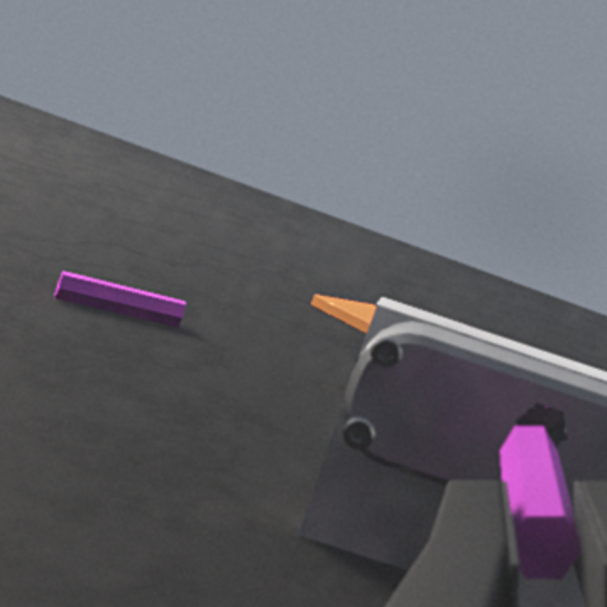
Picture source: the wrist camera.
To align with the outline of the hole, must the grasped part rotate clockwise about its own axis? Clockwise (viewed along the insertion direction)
Yes
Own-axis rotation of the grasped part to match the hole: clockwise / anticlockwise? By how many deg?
18° clockwise
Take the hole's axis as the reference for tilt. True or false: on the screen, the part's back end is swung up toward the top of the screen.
False
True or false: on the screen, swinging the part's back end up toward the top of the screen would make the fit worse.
False
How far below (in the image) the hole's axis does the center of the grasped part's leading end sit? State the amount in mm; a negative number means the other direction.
0
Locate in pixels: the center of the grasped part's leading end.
(528, 450)
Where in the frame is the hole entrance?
(541, 429)
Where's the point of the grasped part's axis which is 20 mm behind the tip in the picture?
(534, 486)
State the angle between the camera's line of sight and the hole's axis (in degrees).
15
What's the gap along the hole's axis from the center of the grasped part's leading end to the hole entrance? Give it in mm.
Hard to tell from nearly end-on: about 10 to 32 mm. A side view would settle it.
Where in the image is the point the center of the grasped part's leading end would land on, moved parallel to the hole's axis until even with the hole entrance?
(524, 431)
